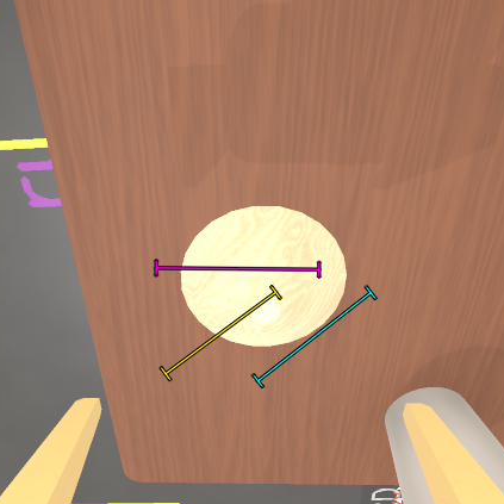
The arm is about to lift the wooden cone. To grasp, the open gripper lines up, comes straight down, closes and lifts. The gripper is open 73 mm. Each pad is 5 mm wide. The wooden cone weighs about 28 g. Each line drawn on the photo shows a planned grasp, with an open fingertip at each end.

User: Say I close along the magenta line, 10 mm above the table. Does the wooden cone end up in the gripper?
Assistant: No
